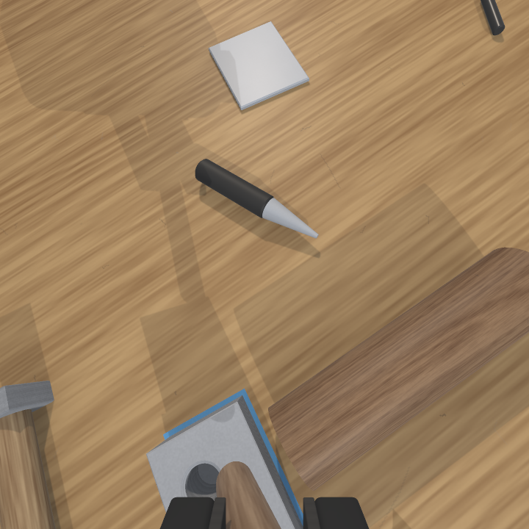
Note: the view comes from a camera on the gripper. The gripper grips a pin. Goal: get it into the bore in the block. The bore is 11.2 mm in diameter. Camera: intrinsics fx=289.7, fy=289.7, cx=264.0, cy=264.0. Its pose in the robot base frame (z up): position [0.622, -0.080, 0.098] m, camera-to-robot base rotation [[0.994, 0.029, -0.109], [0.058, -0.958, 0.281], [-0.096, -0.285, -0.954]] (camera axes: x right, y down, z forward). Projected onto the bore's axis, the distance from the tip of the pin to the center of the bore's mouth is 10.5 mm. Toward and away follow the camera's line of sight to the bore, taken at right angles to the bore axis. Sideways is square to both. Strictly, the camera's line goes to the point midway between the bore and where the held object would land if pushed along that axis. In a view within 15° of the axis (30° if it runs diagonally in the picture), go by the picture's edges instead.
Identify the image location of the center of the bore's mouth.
(202, 485)

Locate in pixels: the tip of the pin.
(234, 483)

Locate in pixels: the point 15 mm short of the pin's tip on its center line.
(241, 504)

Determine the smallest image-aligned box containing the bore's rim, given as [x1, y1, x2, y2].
[184, 464, 221, 508]

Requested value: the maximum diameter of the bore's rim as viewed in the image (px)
44 px

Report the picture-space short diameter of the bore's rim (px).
36 px

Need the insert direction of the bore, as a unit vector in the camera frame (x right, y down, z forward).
[0.00, 0.34, 0.94]

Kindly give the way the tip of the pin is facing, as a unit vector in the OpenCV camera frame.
[-0.19, 0.37, 0.91]

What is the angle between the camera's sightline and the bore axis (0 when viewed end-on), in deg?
20 degrees

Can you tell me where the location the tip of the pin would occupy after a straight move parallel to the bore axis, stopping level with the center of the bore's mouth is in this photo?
(238, 470)

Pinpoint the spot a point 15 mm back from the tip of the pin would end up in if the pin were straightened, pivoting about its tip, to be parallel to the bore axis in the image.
(228, 508)

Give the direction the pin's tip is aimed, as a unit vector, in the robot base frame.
[-0.27, -0.11, -0.96]

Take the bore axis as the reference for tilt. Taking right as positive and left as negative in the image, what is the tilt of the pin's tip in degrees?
-9°

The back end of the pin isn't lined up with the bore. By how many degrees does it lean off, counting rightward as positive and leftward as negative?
+9°

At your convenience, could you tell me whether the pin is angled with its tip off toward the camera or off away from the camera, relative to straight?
Away

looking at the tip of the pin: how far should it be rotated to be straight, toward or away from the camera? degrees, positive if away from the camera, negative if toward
-7°

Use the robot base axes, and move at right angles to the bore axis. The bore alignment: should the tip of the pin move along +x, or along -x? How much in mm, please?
-x, 10.3 mm

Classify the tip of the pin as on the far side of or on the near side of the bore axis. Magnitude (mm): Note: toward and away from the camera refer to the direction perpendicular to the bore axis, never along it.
near side, 7.7 mm

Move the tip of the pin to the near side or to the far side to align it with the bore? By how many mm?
far side, 7.7 mm

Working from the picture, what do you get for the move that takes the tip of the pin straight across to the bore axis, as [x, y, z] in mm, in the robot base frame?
[-10.3, -4.5, 1.2]

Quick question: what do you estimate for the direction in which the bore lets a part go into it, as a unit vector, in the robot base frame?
[-0.09, -0.06, -0.99]
